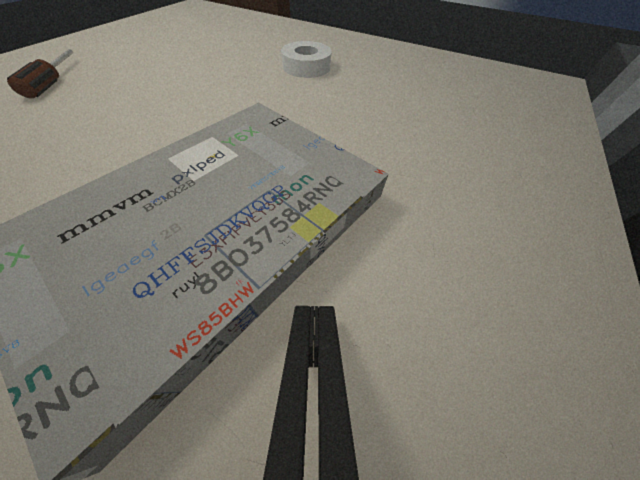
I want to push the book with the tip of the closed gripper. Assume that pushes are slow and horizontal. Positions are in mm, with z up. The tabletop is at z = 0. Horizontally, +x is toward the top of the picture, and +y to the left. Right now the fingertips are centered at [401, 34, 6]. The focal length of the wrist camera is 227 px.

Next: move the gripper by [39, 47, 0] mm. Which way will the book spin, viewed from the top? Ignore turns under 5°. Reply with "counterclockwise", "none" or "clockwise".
none
